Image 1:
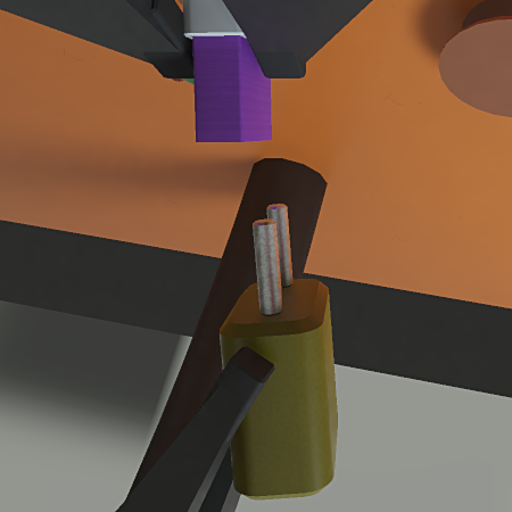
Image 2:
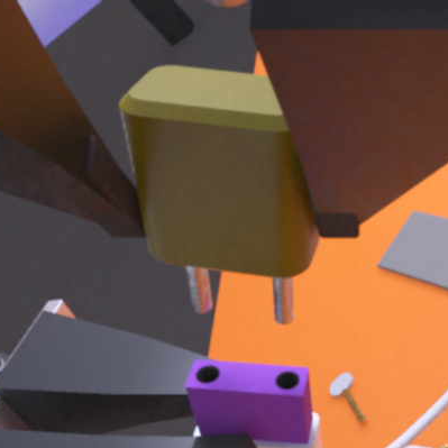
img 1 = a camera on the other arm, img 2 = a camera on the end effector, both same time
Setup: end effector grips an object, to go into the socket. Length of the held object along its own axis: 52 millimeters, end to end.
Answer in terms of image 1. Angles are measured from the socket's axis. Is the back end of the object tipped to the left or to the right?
right
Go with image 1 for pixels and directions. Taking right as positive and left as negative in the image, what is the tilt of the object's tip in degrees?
-3.4°
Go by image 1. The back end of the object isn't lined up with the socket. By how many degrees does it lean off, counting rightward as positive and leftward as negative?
+3.4°
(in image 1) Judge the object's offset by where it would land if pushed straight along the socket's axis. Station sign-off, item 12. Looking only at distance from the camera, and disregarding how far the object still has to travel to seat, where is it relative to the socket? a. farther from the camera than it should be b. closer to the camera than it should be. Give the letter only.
b
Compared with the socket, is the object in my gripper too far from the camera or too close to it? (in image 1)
It's too close to the camera.
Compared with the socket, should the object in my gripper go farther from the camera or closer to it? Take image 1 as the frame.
It should go farther from the camera.
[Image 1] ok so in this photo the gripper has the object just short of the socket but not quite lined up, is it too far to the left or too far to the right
too far to the right
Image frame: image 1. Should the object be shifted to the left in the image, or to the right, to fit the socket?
It should be shifted to the left.
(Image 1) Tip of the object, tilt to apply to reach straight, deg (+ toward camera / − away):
-2.1°
